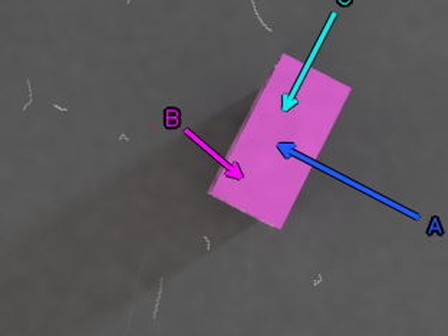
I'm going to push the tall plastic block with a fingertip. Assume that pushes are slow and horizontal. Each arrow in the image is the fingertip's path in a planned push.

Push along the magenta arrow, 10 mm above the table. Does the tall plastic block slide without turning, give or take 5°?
No.
